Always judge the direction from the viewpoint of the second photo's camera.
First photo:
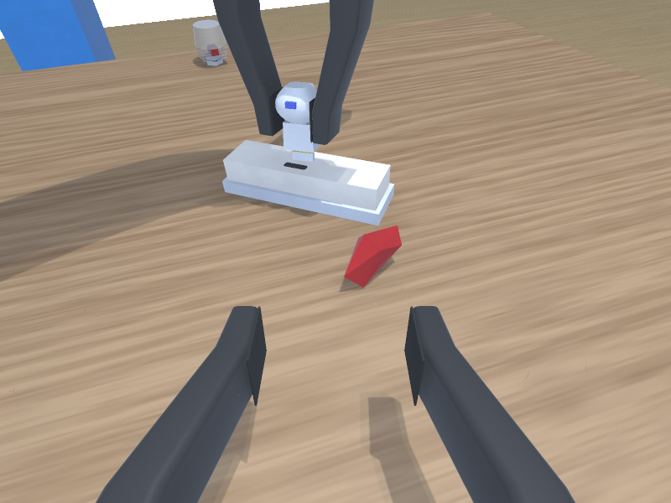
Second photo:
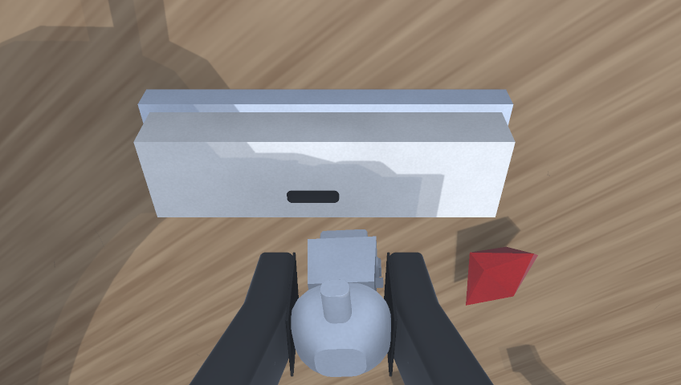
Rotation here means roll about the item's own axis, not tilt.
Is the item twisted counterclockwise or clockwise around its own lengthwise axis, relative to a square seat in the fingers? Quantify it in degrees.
counterclockwise, 4°

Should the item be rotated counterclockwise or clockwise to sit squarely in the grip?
clockwise
